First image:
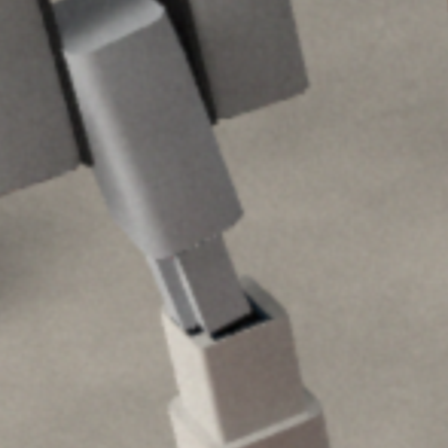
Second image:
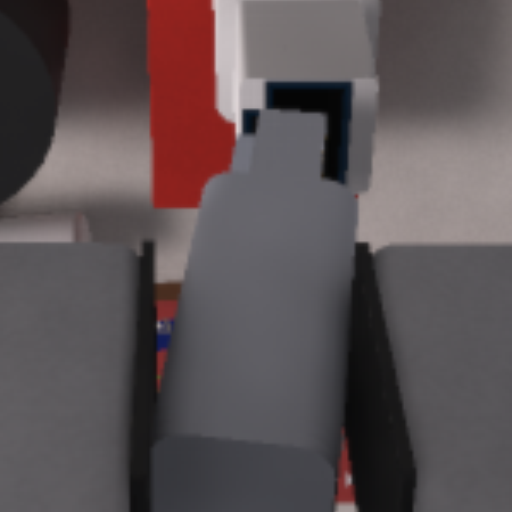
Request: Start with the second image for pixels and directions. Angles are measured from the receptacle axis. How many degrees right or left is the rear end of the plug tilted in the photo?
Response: 8° left.

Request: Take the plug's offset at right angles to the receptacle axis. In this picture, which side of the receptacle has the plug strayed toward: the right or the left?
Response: It has strayed toward the left.

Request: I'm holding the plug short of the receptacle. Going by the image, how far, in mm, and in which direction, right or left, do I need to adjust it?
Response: 1.8 mm, right

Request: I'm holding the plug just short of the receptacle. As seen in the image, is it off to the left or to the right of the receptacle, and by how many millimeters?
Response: To the left, 1.8 mm

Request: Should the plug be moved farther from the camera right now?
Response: No
